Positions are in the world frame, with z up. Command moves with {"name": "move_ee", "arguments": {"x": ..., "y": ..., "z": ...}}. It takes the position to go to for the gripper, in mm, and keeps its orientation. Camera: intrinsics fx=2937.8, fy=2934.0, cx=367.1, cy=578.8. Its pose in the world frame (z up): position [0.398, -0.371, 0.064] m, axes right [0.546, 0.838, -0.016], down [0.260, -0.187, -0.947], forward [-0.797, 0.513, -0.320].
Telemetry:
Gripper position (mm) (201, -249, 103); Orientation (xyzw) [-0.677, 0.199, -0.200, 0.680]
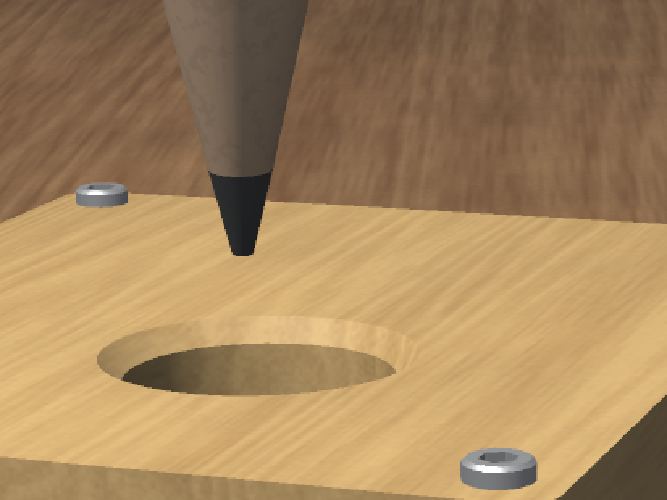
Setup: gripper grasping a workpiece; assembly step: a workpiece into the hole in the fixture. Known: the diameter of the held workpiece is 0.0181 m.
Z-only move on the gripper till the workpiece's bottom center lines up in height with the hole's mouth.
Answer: {"name": "move_ee", "arguments": {"x": 201, "y": -249, "z": 94}}

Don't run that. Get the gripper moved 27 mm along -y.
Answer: {"name": "move_ee", "arguments": {"x": 201, "y": -276, "z": 103}}
